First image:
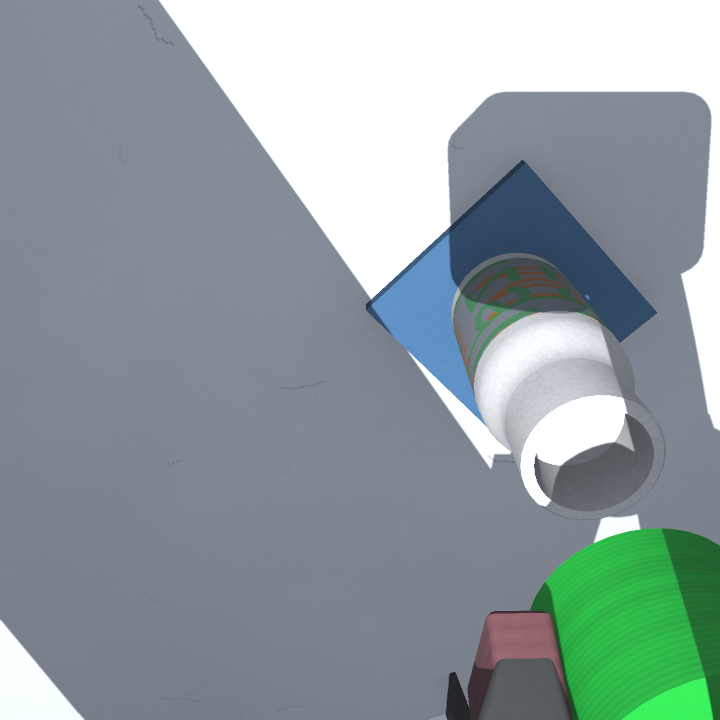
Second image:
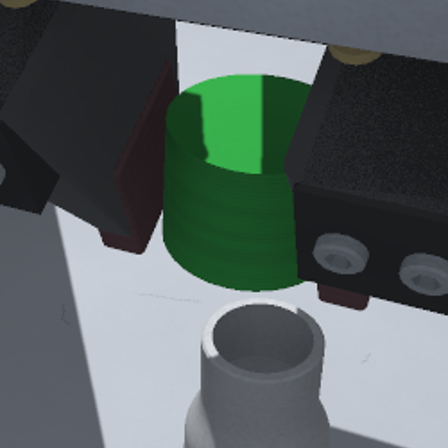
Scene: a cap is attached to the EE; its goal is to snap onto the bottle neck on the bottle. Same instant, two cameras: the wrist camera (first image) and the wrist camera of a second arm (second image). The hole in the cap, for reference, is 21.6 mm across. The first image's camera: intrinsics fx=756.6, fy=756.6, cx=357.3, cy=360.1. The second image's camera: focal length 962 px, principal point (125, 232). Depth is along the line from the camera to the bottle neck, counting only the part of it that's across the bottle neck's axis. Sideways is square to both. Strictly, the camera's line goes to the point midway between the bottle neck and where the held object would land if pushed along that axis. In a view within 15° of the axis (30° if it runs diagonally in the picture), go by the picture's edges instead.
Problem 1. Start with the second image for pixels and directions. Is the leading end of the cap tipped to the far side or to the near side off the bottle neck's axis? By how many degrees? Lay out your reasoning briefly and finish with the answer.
If it were straight, the cap would be seen about 53° from end-on
It's seen about 52° from end-on
Its tail end leans 53 - 52 = 1° to the near side, so its leading end points to the far side
Final answer: far side, 1°
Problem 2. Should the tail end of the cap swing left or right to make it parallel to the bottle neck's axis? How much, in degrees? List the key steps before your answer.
Leading end at (248, 235)
10 mm back along its center line: (253, 179)
If it were straight, that would be at (250, 178)
The difference has a component of 3.3 px right
At about 7.2 px/mm, that's 3.3 / 7.2 = 0.5 mm
Its tail end leans asin(0.5 / 10) = 3° that way, so its leading end points left
Final answer: left, 3°
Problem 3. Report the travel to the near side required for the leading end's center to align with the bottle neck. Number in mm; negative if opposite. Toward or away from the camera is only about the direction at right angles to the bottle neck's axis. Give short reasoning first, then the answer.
The second image: leading end at (248, 235), bottle neck at (262, 337)
The first image: leading end at (635, 617), bottle neck at (593, 461)
Let g be the gap along the axis, d the offset away from the second image's camera, and s the offset to the right in the second image
s ≈ -3.1 mm
In the second image it looks 14.6 mm out along the axis: 0.73 g + 0.68 d + 0.01 s = 14.6
In the first image it looks 17.5 mm out along the axis: 0.58 g - 0.79 d + 0.2 s = 17.5
Solving: g = 24.6 mm, d = -4.9 mm
Final answer: -4.9
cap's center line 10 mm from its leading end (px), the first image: (673, 687)
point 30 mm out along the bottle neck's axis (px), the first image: (676, 612)
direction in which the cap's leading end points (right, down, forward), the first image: [-0.05, -0.41, 0.91]
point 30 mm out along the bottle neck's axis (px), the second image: (271, 187)
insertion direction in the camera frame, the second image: [0.04, 0.80, 0.60]
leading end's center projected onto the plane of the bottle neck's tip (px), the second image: (242, 356)
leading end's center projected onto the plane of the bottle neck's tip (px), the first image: (577, 495)
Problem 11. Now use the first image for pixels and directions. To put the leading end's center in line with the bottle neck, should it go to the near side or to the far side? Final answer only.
near side
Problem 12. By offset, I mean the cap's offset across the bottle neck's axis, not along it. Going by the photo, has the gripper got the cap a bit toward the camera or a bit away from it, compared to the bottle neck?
A bit away from the camera, 4.1 mm.
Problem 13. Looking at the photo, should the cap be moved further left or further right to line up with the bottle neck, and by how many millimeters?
Further right, 4.1 mm
